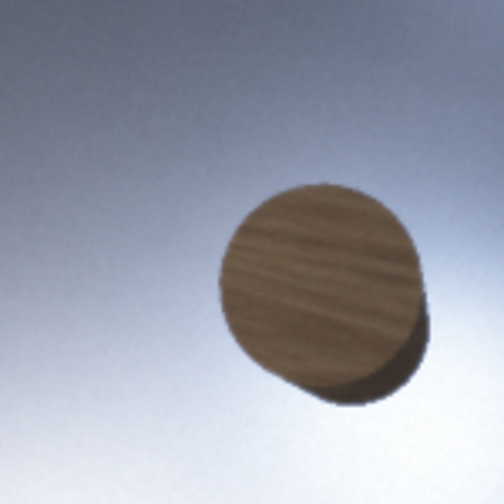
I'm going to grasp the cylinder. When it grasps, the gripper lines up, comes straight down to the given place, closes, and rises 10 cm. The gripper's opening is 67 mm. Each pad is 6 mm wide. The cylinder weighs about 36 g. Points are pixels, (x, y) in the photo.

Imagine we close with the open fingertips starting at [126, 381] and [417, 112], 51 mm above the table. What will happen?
It slips out as the fingers close.
